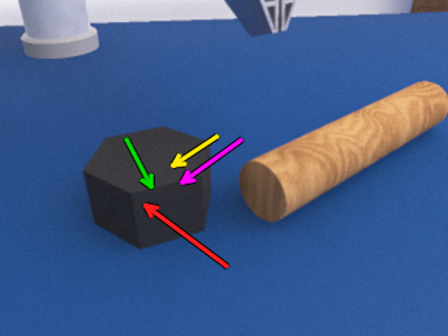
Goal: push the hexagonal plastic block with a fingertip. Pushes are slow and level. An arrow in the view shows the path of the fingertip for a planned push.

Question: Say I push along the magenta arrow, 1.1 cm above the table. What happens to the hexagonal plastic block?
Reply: It slides, and turns clockwise by about 10° (seen from above).
